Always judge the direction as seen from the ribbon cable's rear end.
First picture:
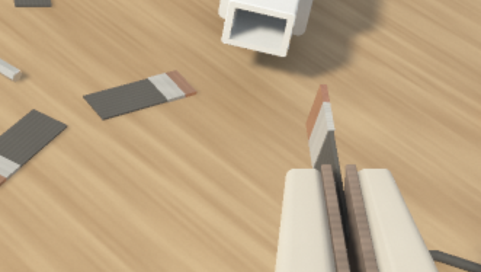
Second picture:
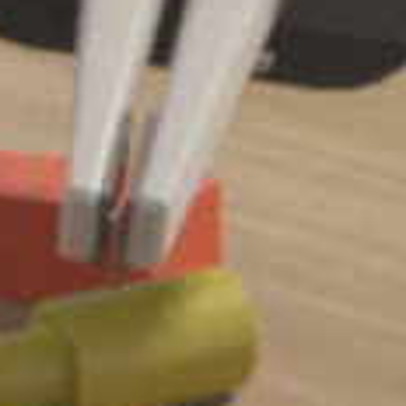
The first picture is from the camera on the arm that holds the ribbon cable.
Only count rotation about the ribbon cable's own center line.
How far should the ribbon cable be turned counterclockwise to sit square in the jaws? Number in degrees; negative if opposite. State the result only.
+10

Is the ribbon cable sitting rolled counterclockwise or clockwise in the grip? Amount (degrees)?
clockwise, 10°
